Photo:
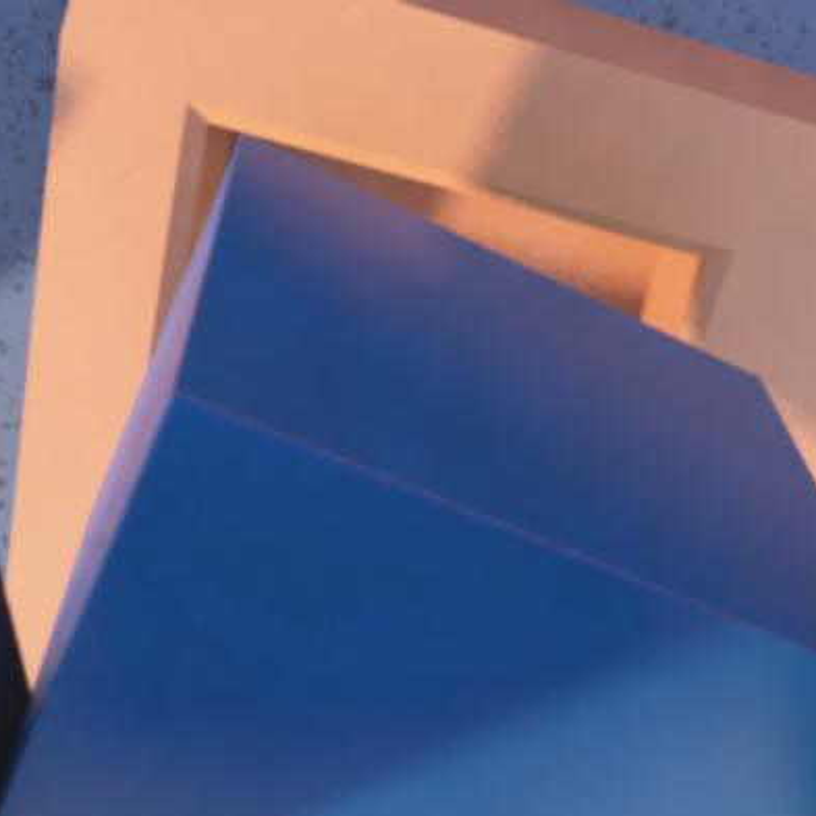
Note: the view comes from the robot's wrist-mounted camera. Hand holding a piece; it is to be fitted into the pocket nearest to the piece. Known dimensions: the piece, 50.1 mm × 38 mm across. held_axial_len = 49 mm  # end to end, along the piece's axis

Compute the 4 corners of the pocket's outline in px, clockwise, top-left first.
(204, 127), (709, 265), (594, 582), (149, 480)

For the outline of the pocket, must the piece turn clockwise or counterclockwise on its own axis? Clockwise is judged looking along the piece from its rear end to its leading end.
counterclockwise

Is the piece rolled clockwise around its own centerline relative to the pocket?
yes

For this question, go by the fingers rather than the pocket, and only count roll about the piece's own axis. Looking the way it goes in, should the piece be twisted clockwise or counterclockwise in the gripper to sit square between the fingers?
It should be twisted counterclockwise in the gripper.

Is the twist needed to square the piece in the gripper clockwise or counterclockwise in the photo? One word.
counterclockwise

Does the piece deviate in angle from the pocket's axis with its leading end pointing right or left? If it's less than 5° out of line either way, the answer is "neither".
neither

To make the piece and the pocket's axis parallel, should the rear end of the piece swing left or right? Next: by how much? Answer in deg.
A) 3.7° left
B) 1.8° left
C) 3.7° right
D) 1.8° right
A

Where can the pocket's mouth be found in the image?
(418, 377)

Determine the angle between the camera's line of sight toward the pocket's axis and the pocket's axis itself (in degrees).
23.7

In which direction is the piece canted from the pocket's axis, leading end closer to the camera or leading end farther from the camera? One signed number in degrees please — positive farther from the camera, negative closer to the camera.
-0.5

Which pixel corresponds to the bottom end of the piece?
(424, 441)

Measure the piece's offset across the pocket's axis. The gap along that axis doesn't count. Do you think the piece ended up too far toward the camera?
Yes

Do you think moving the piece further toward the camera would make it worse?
Yes

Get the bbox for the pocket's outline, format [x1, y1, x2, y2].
[149, 127, 709, 582]

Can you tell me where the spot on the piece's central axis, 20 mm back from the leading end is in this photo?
(431, 554)

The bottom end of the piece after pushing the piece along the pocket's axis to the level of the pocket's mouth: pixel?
(430, 352)
